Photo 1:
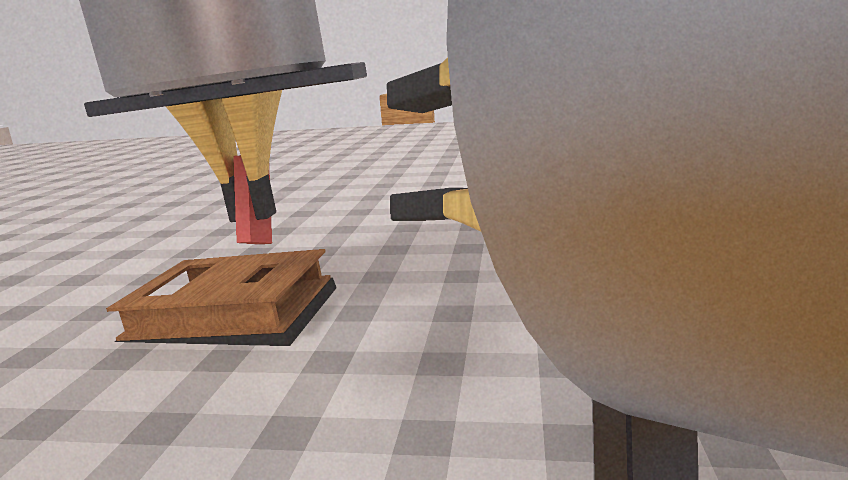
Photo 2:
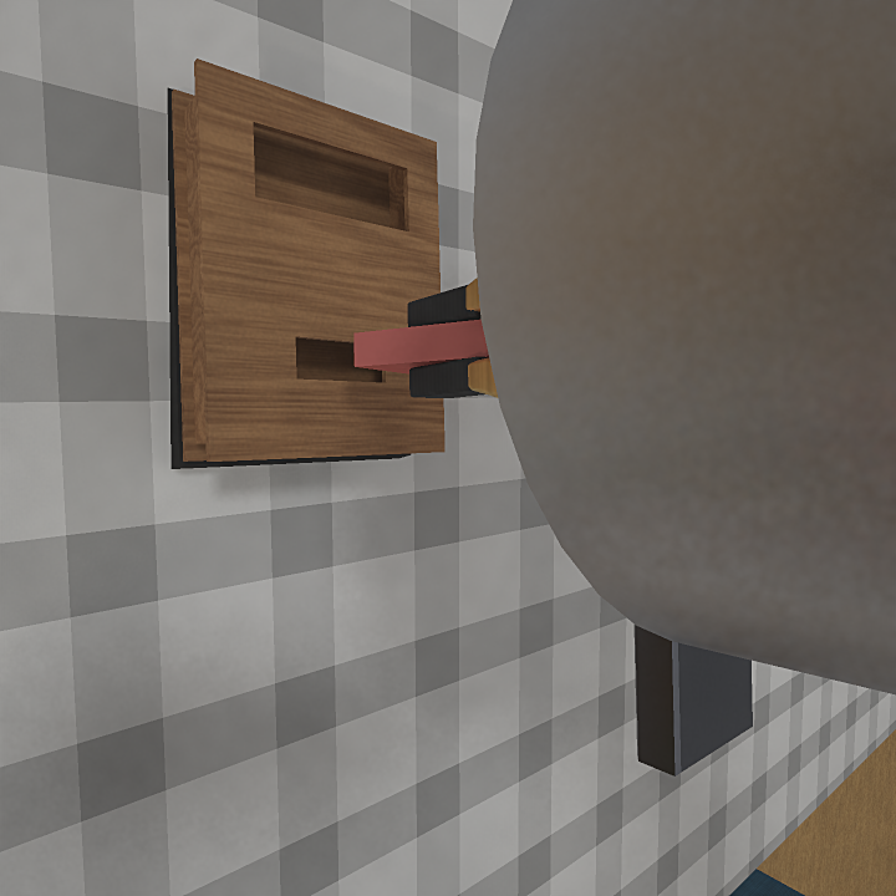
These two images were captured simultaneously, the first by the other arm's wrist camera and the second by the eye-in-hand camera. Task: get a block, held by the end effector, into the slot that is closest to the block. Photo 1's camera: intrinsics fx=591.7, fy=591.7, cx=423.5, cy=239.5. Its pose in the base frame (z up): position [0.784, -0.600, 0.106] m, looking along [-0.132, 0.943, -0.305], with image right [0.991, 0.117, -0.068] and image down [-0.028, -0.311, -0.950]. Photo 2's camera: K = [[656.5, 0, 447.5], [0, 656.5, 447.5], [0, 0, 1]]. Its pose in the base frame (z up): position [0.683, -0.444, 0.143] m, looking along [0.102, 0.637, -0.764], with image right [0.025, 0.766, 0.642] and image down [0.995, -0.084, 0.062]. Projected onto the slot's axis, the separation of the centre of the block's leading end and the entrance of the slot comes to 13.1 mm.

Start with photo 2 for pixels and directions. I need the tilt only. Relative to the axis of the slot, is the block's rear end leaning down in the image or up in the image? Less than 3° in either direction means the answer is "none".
Down
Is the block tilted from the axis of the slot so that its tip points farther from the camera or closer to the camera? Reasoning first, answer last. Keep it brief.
Tip at (383, 355)
20 mm back along its center line: (471, 347)
If it were straight, that would be at (447, 341)
The difference has a component of 27.4 px farther from the camera
At about 4.09 px/mm, that's 27.4 / 4.09 = 6.7 mm
Its rear end leans asin(6.7 / 20) = 20° that way, so its tip points closer to the camera
Final answer: Closer
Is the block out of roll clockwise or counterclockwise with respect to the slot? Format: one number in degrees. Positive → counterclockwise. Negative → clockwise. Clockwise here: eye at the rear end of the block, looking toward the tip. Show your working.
Across its tip, its midline runs from (383, 339) to (383, 370)
Matched to the slot, that would run from (383, 339) to (383, 370)
So it's rolled about 0°
Final answer: 0
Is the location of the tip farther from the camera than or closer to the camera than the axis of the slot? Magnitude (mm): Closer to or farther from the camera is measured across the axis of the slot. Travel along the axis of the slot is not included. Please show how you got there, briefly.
Photo 2: tip at (383, 355), slot at (343, 360)
Photo 1: tip at (255, 243), slot at (259, 273)
Let g be the gap along the axis, d the offset away from photo 2's camera, and s the offset downward in photo 2
s ≈ 0.6 mm
In photo 2 it looks 8.1 mm out along the axis: 0.53 g + 0.85 d = 8.1
In photo 1 it looks 12.9 mm out along the axis: 0.96 g + 0.28 d - 0.08 s = 12.9
Solving: g = 13.1 mm, d = 1.4 mm
Final answer: Farther, 1.4 mm
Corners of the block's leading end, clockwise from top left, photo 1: (236, 243), (250, 242), (272, 243), (259, 244)
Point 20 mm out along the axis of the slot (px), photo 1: (249, 229)
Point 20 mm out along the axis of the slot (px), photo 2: (397, 349)
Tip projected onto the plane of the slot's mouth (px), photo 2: (349, 362)
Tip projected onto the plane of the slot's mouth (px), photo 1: (261, 271)
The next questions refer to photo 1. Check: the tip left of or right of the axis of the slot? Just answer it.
Right
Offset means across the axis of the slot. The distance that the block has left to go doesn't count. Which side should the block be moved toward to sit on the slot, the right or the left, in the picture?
left
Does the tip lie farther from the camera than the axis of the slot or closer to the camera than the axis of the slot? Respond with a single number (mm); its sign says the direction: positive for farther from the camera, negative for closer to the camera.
1.2
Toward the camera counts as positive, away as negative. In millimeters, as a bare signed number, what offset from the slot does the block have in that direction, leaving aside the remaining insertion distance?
-1.2
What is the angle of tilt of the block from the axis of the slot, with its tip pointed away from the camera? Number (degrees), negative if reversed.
-18
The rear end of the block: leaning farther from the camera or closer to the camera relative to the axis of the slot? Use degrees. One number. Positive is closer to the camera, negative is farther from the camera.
-18
